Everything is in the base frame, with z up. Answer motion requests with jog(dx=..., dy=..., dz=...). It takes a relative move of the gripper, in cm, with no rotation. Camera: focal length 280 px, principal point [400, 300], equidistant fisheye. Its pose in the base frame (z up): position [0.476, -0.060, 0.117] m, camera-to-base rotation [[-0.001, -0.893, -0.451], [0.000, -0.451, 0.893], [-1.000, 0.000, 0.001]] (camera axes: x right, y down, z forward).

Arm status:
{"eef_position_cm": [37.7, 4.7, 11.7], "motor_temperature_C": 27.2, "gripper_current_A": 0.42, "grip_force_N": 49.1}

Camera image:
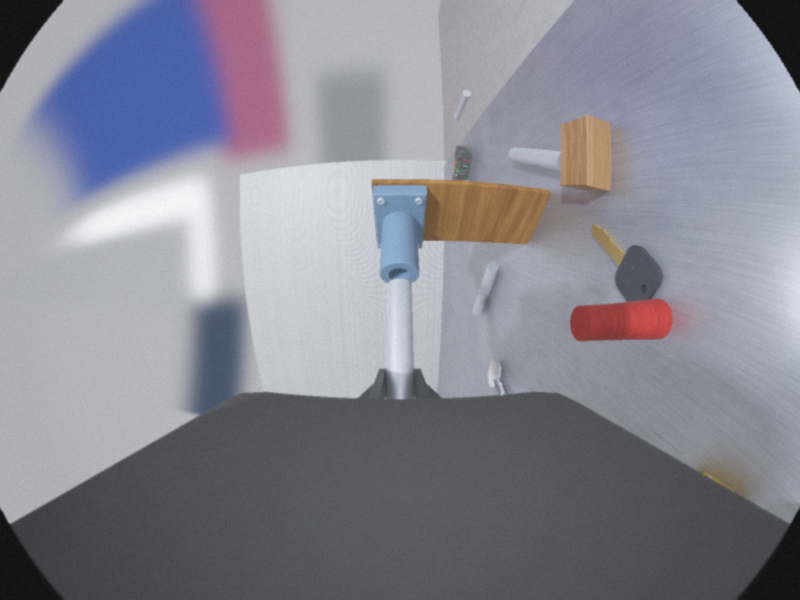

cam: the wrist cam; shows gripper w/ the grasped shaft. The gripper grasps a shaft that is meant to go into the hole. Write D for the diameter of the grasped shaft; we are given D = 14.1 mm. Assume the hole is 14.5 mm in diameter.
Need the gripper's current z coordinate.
11.7 cm

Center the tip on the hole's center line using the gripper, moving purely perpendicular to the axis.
jog(dx=-1.0, dy=0.6, dz=0.0)

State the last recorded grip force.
49.1 N

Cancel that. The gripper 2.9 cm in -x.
jog(dx=-2.9, dy=0.0, dz=0.0)
